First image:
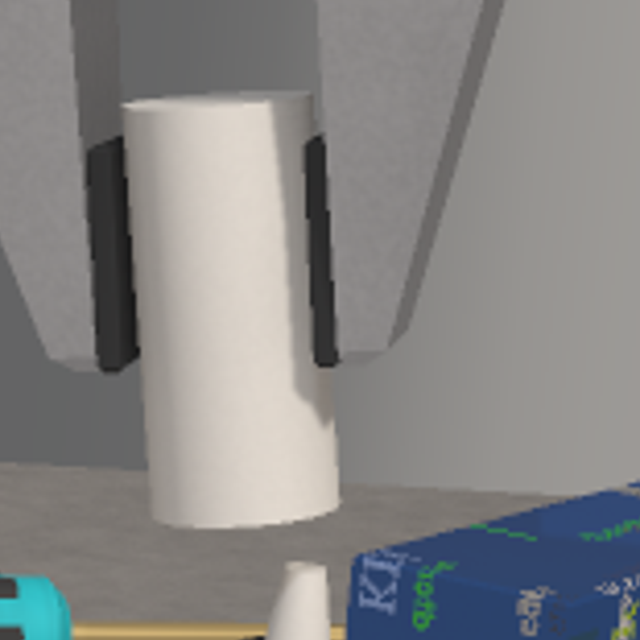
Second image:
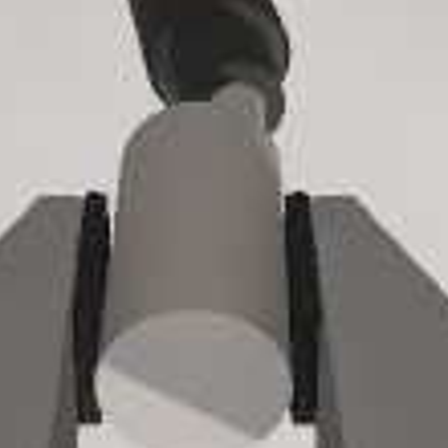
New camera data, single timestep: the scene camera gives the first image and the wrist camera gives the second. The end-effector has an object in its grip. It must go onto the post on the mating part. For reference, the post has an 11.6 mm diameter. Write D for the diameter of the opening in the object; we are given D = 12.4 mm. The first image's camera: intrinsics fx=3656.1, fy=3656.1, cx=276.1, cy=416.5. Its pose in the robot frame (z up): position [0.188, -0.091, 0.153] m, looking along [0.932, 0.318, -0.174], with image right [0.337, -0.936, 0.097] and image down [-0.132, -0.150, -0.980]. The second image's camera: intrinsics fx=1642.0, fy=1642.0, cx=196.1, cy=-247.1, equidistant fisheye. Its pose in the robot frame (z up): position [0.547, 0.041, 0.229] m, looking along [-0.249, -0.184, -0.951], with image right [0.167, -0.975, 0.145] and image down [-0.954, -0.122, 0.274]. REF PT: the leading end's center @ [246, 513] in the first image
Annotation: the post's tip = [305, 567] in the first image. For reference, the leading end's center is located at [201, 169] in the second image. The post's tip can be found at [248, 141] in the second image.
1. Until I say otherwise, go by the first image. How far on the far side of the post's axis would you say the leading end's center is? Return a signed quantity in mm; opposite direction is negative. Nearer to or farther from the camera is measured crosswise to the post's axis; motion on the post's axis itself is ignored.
+0.5
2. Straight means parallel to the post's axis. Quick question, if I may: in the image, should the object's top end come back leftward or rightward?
It should come back 9° rightward.
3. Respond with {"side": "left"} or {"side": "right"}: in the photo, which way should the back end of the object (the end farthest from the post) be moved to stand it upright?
{"side": "right"}
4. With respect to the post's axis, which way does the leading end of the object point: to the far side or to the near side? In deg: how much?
1 degree to the near side
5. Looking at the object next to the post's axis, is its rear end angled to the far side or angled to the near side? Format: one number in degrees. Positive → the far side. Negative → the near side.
+1
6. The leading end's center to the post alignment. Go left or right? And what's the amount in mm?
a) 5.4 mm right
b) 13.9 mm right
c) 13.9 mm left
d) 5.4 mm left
a
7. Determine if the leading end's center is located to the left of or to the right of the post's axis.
Left
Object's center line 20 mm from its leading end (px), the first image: [229, 274]
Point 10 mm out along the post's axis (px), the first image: [317, 449]
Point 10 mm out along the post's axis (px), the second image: [266, 192]
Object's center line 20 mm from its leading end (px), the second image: [197, 286]
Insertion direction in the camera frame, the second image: [-0.15, -0.27, 0.95]
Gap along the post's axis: 4.0 mm
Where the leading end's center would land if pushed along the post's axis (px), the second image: [195, 149]
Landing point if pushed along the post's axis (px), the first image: [241, 559]
